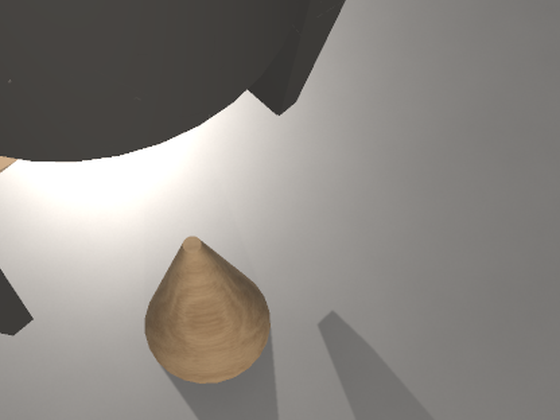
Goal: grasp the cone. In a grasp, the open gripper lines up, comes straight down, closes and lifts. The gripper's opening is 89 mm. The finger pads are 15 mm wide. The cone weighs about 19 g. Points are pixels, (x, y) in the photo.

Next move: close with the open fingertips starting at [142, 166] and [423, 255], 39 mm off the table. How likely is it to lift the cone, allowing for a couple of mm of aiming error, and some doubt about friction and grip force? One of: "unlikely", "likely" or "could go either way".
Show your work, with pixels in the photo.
Way in: clear.
Between the pads: nothing. They close 11 mm to the side of it.
Answer: unlikely
